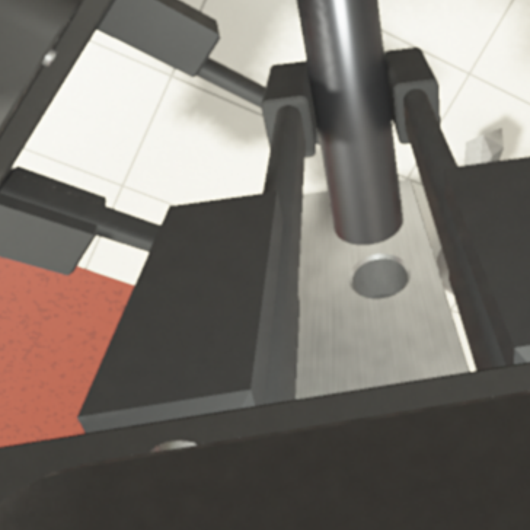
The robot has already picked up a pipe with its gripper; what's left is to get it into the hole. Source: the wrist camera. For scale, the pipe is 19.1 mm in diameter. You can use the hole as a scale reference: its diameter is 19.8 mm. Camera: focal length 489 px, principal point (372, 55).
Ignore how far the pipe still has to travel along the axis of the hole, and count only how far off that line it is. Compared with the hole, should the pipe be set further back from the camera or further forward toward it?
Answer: Further back
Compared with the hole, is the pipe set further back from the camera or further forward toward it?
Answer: Further forward
